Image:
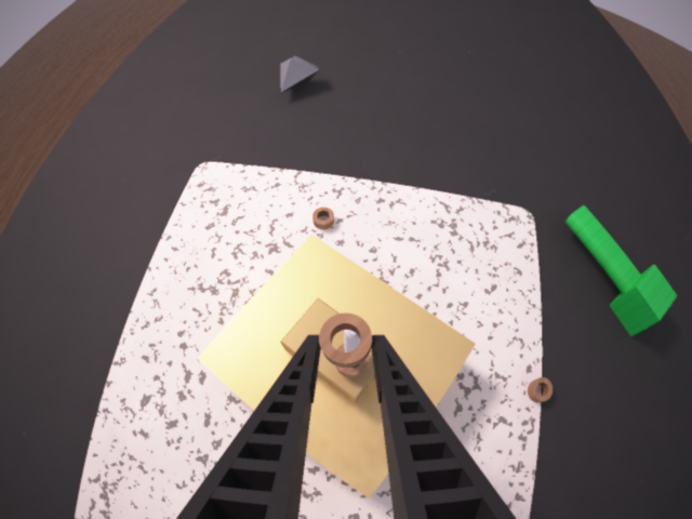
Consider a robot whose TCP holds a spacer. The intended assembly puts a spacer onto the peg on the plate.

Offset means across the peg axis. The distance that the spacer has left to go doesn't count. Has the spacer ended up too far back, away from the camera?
No

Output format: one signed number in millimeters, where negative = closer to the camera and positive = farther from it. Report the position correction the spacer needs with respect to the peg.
8.9

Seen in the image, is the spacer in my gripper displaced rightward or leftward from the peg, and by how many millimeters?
Leftward, 2.8 mm
